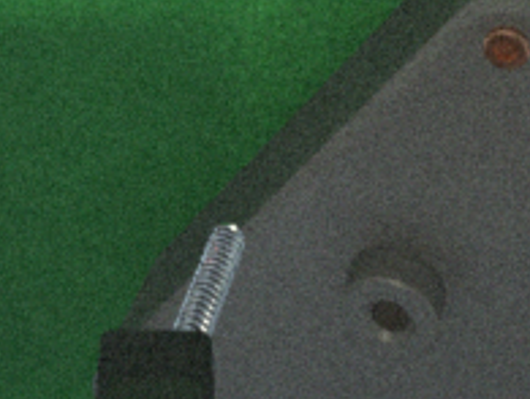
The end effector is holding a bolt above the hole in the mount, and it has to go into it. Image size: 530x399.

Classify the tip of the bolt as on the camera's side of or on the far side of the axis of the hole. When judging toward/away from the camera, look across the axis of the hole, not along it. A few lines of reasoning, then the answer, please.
Leading end at [229, 237], hole at [388, 321]
Gap along the axis ≈ 0.2 mm
Pushed straight in, it lands at [230, 235]
Its miss has a component of 14.5 px towards the camera
Scale that way ≈ 6.78 px/mm
Offset = 14.5 / 6.78 = 2.1 mm
Final answer: Camera's side

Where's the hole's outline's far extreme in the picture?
[383, 335]

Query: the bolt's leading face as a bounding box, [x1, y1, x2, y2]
[213, 222, 245, 251]

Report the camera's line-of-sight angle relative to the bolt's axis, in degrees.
42°

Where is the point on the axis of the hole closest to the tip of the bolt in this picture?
[388, 323]
